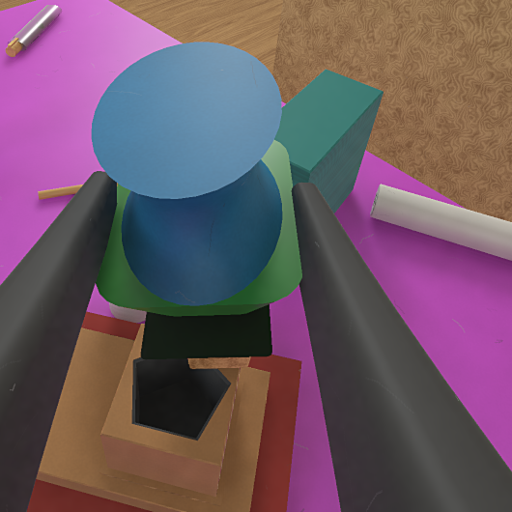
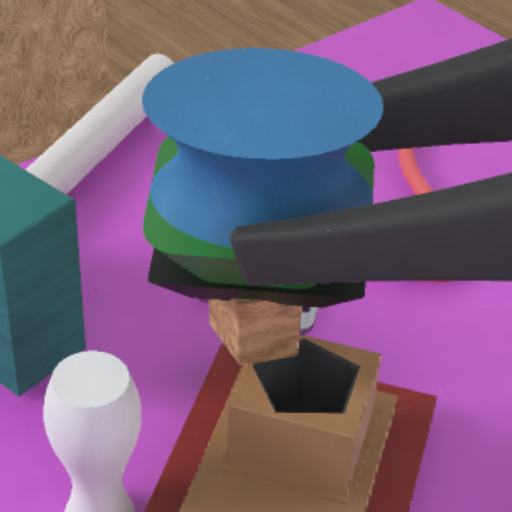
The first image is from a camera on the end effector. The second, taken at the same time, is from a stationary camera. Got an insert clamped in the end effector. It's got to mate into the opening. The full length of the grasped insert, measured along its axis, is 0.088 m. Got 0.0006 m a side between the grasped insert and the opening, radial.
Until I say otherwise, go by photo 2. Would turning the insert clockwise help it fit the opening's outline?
Yes.
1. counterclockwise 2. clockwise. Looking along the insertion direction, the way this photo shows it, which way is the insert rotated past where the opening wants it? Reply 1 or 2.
1
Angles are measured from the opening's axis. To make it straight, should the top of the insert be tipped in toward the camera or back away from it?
It should be tipped 8 degrees back away from the camera.
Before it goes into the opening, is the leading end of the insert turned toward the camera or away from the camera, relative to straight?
away
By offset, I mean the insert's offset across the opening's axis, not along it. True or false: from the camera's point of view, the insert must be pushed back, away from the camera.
False
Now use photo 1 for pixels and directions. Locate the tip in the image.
[219, 334]
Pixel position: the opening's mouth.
[177, 387]
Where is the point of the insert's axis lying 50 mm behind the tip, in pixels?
[204, 228]
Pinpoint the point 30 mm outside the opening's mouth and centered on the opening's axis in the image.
[177, 335]
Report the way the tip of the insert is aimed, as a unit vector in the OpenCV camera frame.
[0.09, 0.76, 0.64]
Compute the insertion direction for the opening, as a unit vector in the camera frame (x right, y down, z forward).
[-0.05, 0.75, 0.67]
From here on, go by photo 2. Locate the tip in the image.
[259, 330]
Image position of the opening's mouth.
[307, 378]
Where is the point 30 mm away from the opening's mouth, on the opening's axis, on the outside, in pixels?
[315, 302]
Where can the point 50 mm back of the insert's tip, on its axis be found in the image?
[260, 212]
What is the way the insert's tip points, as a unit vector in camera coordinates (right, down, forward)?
[0.03, 0.64, 0.76]
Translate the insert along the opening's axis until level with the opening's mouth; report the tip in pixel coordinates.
[258, 343]
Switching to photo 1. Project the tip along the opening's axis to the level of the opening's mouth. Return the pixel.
[219, 343]
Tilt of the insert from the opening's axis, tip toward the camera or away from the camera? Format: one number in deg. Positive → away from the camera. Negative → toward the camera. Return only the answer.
-2
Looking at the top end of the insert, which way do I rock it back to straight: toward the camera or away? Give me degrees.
Toward the camera, 2°
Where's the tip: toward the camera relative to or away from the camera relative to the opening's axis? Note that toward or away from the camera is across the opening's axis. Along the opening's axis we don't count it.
away
